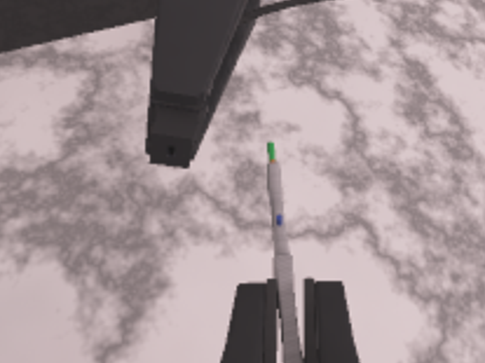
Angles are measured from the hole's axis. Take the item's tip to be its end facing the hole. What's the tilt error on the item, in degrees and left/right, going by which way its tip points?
9° left
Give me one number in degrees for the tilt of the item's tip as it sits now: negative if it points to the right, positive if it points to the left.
+9°
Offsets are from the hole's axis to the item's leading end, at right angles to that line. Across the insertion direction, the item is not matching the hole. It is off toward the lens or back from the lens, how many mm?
Toward the lens, 21 mm.
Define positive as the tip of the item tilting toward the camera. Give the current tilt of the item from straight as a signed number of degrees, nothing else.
-3
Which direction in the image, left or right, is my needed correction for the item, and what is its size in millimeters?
Left, 22 mm
